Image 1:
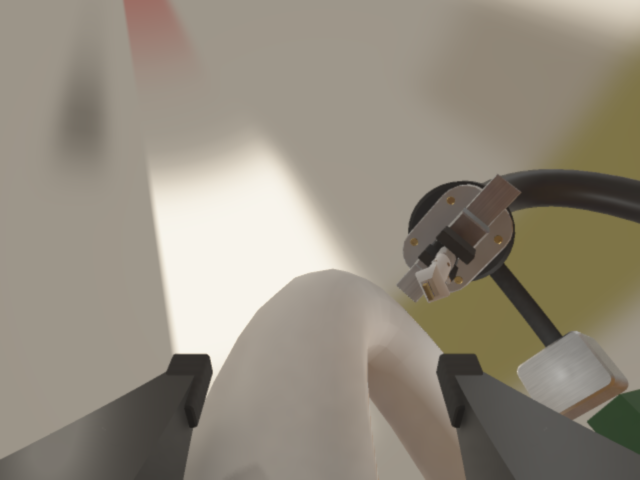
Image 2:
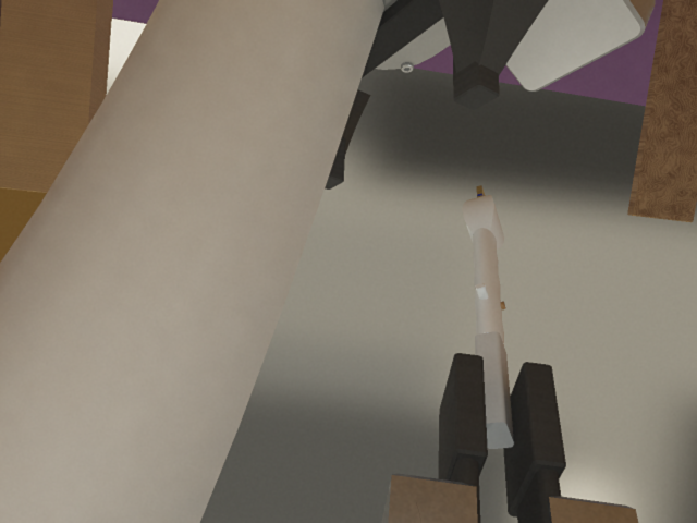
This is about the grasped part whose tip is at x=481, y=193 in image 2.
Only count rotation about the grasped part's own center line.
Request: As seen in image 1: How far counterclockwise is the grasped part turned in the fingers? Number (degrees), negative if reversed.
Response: -25
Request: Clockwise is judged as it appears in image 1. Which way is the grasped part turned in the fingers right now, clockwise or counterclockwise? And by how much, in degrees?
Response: 25° clockwise
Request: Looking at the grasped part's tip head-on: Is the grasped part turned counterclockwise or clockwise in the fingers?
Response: clockwise
